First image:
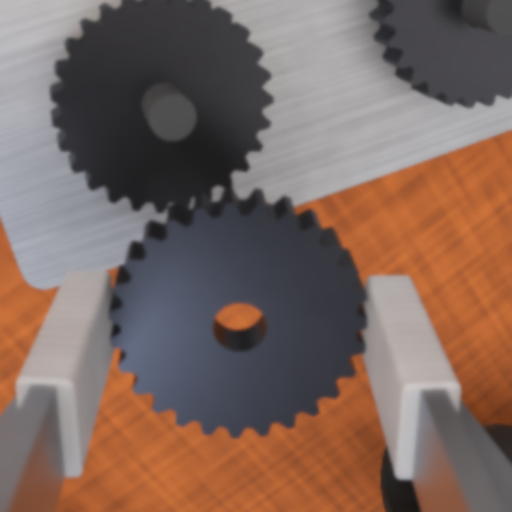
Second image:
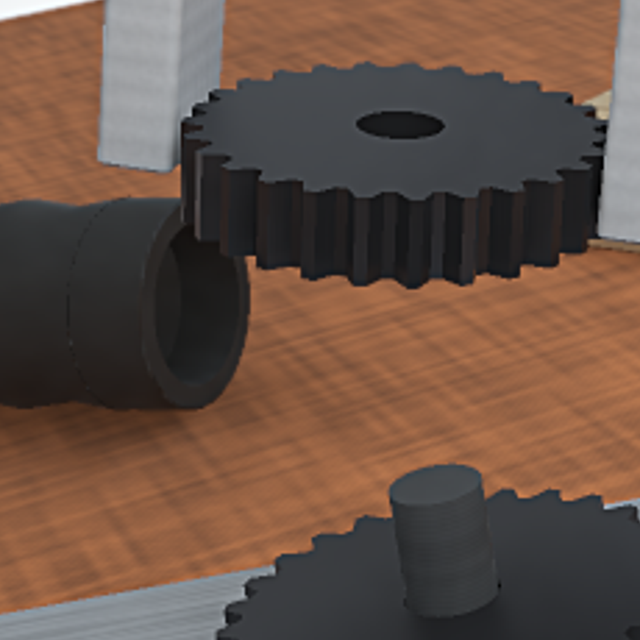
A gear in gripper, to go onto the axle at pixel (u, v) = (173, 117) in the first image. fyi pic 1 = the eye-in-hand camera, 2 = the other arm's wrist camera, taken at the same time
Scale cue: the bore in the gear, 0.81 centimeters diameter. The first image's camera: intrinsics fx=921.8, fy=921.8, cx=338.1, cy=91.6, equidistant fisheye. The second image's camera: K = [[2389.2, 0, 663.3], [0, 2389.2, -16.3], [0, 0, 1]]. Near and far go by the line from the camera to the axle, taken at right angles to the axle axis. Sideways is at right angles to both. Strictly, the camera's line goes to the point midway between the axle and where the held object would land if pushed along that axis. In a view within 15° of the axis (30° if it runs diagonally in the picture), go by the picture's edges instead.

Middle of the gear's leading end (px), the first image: (237, 306)
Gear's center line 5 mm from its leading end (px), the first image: (239, 319)
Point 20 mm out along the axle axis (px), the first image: (195, 149)
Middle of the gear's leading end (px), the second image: (397, 206)
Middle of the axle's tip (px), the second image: (435, 484)
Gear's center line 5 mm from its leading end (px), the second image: (399, 155)
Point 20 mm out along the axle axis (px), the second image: (398, 255)
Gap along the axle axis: 15.4 mm
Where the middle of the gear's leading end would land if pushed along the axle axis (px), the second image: (422, 362)
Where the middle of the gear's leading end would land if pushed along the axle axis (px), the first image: (217, 270)
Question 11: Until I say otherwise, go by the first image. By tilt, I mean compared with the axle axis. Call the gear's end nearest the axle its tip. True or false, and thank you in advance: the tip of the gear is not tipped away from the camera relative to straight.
False
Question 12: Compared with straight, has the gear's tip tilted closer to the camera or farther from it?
Farther from the camera.
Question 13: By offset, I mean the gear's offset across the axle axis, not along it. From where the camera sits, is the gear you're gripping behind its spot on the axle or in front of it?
Behind
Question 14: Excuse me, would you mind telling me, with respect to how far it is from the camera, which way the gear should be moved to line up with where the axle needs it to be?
Nearer the camera
